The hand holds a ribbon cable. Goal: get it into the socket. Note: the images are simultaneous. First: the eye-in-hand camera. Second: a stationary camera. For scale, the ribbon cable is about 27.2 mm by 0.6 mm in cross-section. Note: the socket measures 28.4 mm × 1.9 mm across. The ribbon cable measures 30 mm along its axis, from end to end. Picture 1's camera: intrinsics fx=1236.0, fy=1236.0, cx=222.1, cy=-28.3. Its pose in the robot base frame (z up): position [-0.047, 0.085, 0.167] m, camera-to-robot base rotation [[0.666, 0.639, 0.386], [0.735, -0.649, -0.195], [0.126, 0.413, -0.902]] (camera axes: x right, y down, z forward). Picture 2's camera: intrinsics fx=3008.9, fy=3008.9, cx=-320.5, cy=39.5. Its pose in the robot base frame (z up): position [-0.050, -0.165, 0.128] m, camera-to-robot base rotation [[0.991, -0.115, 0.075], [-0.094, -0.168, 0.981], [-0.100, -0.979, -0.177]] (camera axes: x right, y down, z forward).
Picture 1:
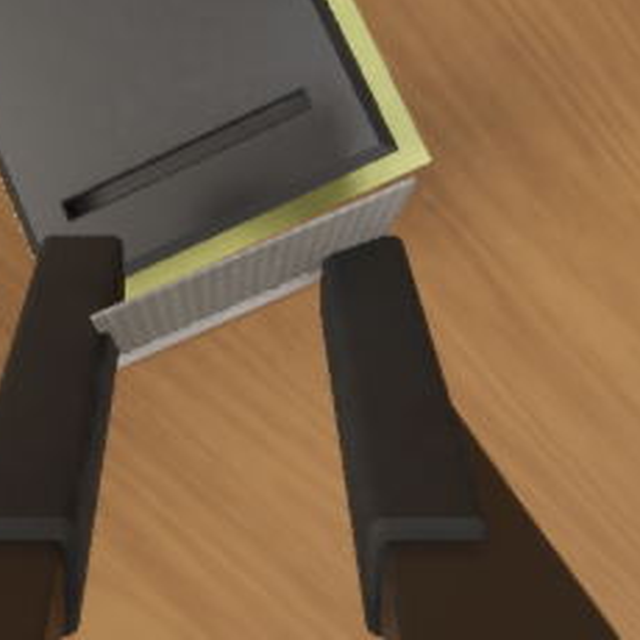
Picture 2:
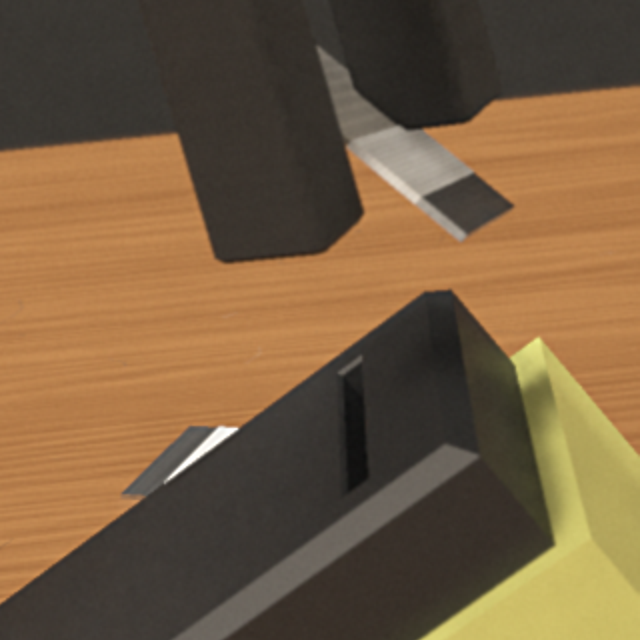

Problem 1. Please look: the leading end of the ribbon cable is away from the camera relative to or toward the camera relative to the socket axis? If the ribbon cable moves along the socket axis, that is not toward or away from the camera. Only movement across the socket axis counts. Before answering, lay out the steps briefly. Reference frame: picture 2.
Leading end at (489, 223), socket at (352, 422)
Gap along the axis ≈ 5.8 mm
Pushed straight in, it lands at (541, 284)
Its miss has a component of 8.5 px toward the camera
Scale that way ≈ 3.58 px/mm
Offset = 8.5 / 3.58 = 2.4 mm
So: toward

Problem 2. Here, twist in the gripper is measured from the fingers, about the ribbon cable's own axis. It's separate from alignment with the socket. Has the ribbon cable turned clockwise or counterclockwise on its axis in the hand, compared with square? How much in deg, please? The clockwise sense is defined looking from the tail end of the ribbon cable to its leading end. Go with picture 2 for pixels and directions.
counterclockwise, 23°

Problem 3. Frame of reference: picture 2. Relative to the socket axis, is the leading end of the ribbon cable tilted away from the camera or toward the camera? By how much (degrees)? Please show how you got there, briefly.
If it were straight, the ribbon cable would be seen about 77° from end-on
It's seen about 93° from end-on
Its tail end leans 93 - 77 = 16° away from the camera, so its leading end points toward the camera
So: toward, 16°

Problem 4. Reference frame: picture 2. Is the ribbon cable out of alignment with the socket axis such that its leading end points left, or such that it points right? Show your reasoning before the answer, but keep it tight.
Leading end at (489, 223)
10 mm back along its center line: (381, 133)
If it were straight, that would be at (401, 117)
The difference has a component of 24.1 px left
At about 13.91 px/mm, that's 24.1 / 13.91 = 1.7 mm
Its tail end leans asin(1.7 / 10) = 10° that way, so its leading end points right
So: right
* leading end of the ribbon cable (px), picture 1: (249, 313)
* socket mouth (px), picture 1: (185, 155)
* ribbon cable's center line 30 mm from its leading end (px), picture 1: (256, 248)
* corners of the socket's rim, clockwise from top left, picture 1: (63, 203), (302, 89), (310, 106), (70, 219)
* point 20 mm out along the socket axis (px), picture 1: (147, 159)
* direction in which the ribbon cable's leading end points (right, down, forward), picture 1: [0.00, 0.42, 0.91]
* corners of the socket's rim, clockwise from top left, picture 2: (340, 372), (359, 357), (366, 479), (344, 494)
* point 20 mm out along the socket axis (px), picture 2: (178, 216)
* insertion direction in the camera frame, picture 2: [0.65, 0.76, 0.02]
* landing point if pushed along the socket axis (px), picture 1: (255, 305)
